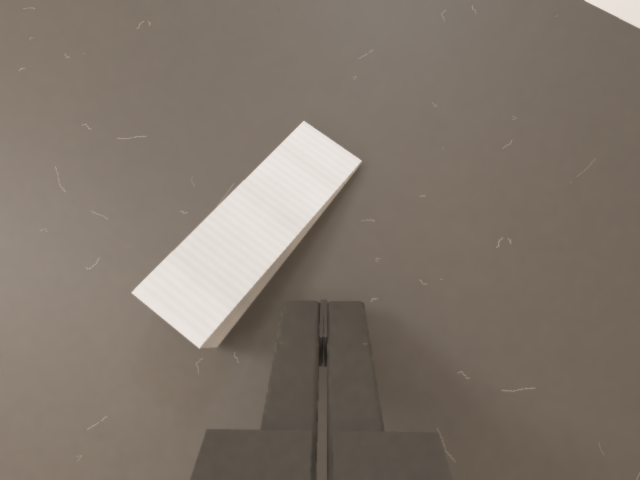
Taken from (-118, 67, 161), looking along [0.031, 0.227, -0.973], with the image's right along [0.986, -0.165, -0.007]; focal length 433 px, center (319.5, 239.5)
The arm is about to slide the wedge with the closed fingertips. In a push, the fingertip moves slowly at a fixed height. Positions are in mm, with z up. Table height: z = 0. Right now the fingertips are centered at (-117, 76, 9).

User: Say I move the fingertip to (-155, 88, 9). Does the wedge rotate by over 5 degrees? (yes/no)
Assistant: yes

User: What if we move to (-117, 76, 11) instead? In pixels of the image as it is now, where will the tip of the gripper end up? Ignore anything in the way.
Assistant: (323, 312)

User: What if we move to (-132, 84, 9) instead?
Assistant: (277, 297)
